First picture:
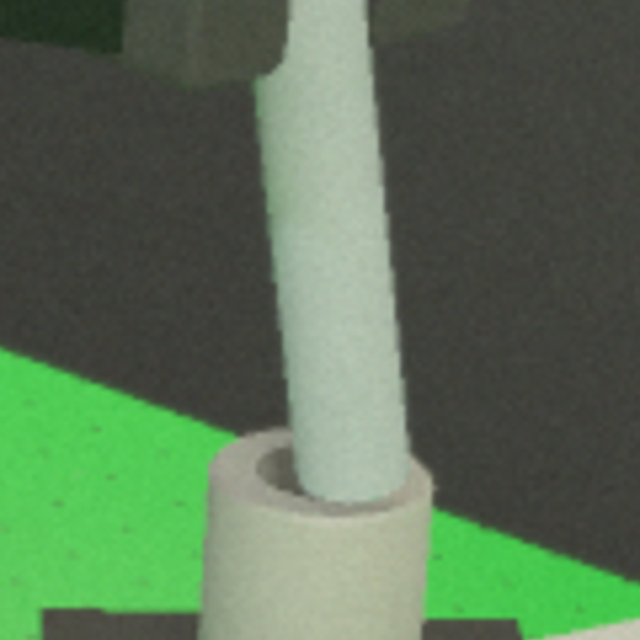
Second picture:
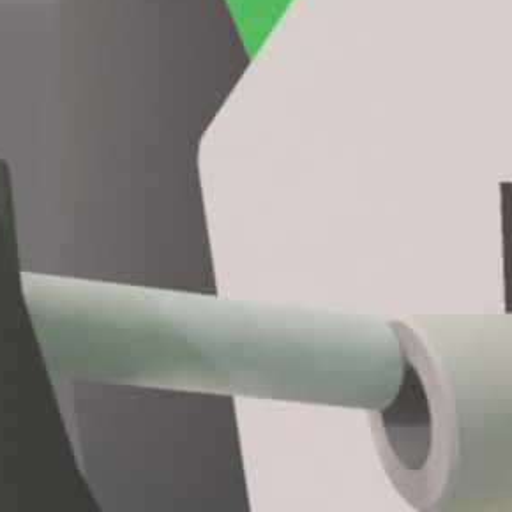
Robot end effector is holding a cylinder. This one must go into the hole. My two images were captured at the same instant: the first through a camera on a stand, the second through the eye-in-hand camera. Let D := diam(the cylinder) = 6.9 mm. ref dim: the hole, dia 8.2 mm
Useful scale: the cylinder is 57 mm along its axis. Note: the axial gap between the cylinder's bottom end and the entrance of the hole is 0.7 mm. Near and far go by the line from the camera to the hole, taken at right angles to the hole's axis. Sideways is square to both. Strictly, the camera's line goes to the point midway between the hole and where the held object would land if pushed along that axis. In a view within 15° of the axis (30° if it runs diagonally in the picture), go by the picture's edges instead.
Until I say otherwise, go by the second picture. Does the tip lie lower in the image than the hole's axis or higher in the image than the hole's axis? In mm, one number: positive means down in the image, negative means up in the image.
-3.4
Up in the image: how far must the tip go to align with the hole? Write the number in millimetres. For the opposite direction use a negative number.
-3.4
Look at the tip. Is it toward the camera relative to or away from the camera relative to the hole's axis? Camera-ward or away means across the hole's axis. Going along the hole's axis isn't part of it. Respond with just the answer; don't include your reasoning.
Away
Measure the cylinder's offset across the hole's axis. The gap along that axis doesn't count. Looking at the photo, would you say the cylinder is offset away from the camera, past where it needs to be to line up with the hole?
Yes
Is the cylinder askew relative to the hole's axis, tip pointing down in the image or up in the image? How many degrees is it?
Down, 5.7°
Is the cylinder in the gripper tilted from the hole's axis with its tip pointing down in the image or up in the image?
Down
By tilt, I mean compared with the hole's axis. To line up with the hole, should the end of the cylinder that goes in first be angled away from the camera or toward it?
toward
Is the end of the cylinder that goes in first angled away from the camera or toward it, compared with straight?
away
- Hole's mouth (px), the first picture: (321, 471)
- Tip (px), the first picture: (354, 482)
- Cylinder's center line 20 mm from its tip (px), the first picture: (325, 202)
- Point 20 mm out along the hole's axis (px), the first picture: (342, 169)
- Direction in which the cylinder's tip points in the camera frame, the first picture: [0.01, 0.76, 0.64]
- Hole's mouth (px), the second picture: (404, 411)
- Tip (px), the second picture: (382, 363)
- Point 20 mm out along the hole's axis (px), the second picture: (143, 414)
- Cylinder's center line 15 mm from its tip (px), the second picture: (207, 343)
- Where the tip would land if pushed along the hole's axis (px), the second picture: (392, 363)
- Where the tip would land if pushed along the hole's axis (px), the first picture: (354, 493)
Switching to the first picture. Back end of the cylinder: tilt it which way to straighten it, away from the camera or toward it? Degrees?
Away from the camera, 9.9°
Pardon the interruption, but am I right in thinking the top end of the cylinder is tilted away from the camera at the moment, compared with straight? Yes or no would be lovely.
No
